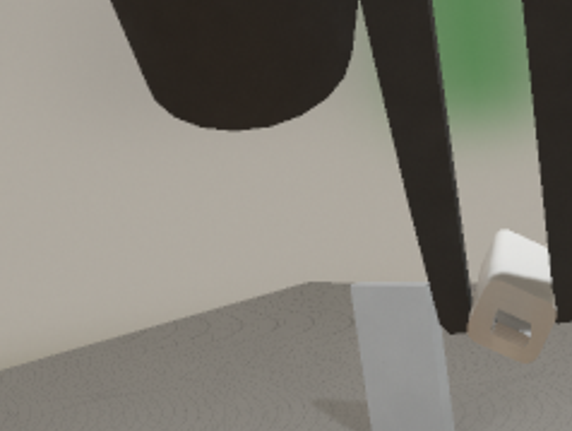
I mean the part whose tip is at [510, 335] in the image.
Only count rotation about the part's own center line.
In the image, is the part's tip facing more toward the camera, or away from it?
toward
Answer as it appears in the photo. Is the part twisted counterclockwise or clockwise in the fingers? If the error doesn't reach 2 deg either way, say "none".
clockwise
